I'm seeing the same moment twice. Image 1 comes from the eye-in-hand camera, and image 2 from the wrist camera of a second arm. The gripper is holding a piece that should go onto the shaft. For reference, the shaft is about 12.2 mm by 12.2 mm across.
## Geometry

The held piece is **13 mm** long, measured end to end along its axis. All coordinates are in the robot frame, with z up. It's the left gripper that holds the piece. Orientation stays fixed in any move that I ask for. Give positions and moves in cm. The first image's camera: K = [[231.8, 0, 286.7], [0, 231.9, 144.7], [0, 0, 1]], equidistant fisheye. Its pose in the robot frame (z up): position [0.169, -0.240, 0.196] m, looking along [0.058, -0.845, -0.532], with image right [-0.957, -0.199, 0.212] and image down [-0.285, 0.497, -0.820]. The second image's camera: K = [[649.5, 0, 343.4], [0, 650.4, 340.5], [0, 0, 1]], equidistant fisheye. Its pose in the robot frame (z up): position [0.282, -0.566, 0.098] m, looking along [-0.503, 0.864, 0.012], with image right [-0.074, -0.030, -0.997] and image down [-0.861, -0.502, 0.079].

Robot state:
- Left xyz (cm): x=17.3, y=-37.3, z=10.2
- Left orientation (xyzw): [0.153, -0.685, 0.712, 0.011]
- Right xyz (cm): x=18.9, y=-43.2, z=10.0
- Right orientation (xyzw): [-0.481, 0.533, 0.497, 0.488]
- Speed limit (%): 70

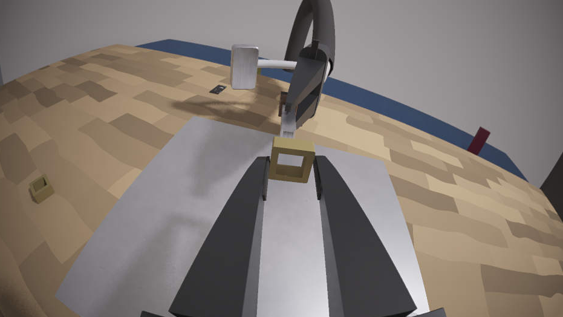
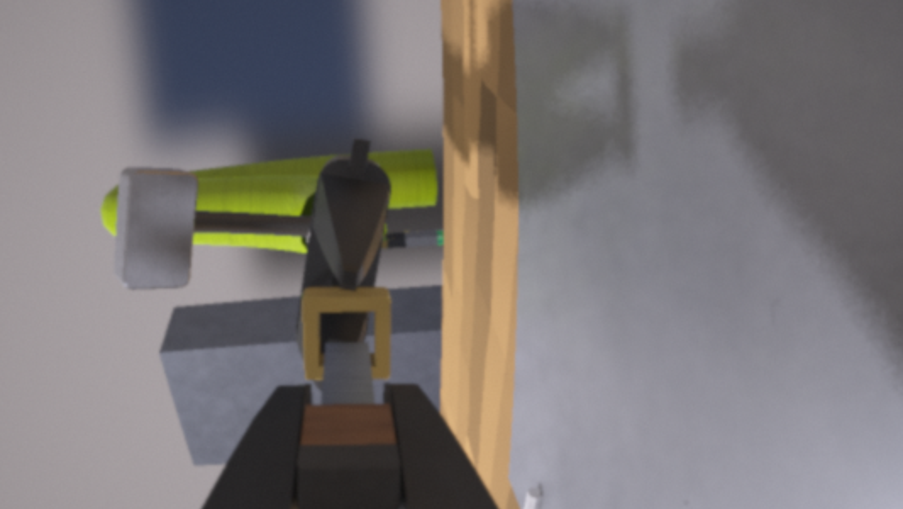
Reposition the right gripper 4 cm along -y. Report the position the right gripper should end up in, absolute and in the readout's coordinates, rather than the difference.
x=18.9, y=-47.2, z=10.0

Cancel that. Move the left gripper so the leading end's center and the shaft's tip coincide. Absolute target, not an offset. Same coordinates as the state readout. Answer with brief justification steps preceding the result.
Now at x=17.3, y=-37.3, z=10.2
Move by x=0.7, y=-2.5, z=0.0
x: 17.3 + 0.7 = 18.0
y: -37.3 - 2.5 = -39.8
z: 10.2 + 0.0 = 10.2
So: x=18.0, y=-39.8, z=10.2
